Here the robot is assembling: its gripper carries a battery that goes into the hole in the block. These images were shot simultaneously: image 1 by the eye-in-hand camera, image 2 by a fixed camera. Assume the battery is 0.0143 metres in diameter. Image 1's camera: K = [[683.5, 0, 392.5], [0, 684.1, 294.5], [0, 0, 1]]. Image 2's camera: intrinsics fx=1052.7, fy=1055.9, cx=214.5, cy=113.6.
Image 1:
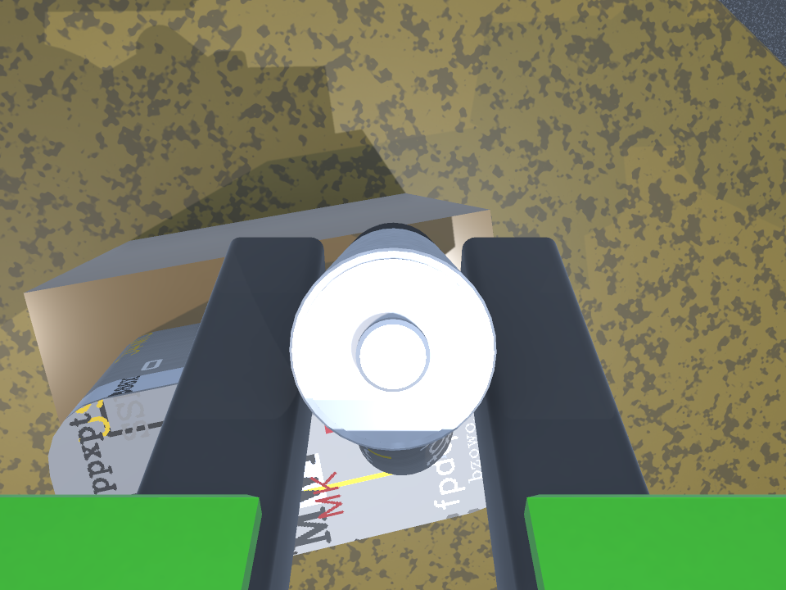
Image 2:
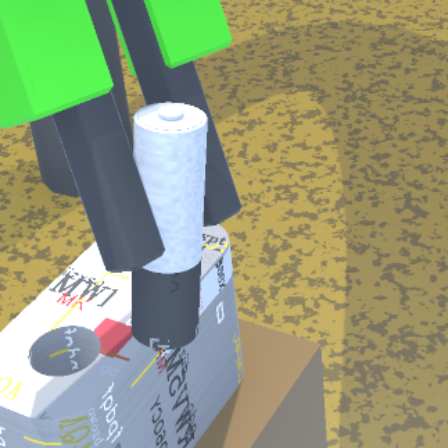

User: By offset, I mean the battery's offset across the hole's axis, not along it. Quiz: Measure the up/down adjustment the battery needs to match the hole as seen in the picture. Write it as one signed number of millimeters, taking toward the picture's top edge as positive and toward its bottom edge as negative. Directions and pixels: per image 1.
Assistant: -30.0 mm
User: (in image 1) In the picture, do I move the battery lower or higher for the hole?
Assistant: Move it lower in the picture.
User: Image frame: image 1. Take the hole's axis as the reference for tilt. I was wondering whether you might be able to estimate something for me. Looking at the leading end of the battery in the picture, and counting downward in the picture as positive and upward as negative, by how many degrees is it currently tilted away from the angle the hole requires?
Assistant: +2.5°
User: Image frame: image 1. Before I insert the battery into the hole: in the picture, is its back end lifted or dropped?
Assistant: Lifted
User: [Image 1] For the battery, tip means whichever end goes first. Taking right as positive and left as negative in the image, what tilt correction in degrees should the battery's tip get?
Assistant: -9.5°
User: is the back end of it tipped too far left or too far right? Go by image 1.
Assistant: left
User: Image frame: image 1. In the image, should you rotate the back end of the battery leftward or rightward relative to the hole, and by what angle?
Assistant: Rightward, 9.5°
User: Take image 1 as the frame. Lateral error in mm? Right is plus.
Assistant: -5.1 mm
